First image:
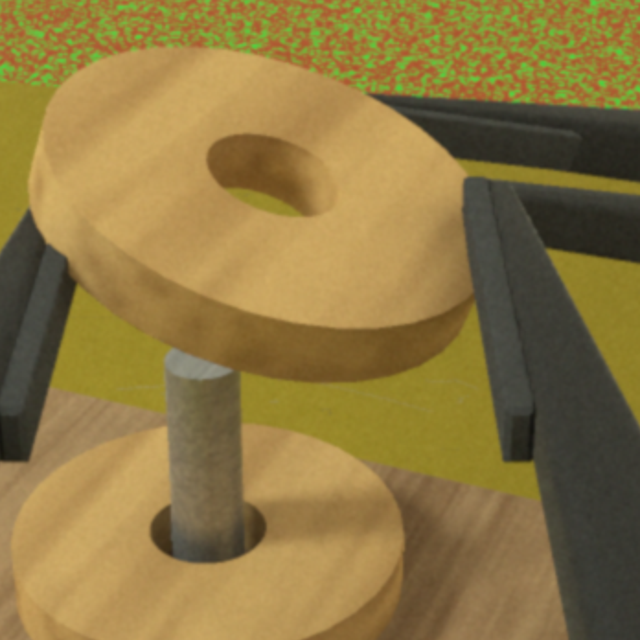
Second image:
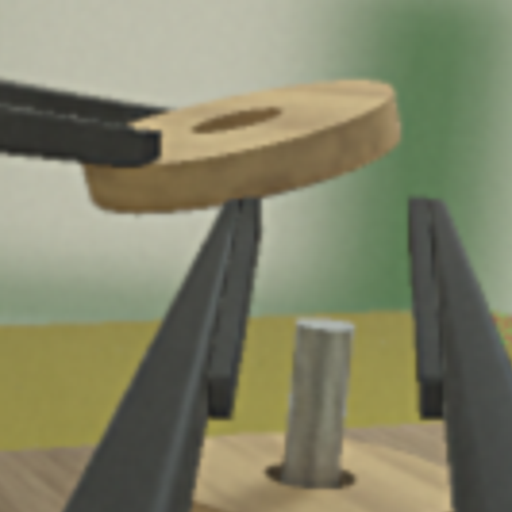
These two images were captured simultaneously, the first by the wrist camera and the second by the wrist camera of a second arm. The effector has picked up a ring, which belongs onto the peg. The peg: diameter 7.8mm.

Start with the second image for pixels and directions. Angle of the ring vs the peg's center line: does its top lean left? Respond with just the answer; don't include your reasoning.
Yes
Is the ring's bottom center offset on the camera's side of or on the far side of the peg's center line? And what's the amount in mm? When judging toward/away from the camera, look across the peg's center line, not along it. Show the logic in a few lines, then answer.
The second image: bottom at (246, 165), peg at (325, 324)
The first image: bottom at (254, 229), peg at (202, 359)
Let g be the gap along the axis, d the offset away from the second image's camera, and s the offset to the right in the second image
s ≈ -12.5 mm
In the second image it looks 20.2 mm out along the axis: 0.98 g + 0.17 d + 0.01 s = 20.2
In the first image it looks 5.2 mm across the axis (right is positive): -0.84 d - 0.54 s = 5.2
Solving: g = 20.4 mm, d = 1.8 mm
Final answer: Far side, 1.8 mm
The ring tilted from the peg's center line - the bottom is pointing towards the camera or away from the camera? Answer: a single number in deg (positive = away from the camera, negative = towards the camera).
+9
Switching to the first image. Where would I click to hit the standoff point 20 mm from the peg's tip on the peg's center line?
(196, 183)
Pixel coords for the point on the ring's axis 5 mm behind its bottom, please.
(269, 186)
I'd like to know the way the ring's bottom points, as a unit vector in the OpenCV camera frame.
[-0.29, 0.79, 0.54]
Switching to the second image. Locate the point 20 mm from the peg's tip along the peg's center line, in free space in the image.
(339, 177)
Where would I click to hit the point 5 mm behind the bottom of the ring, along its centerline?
(238, 129)
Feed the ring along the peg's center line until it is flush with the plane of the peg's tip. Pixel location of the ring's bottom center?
(233, 314)
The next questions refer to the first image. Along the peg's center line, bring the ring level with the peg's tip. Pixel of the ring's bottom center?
(258, 417)
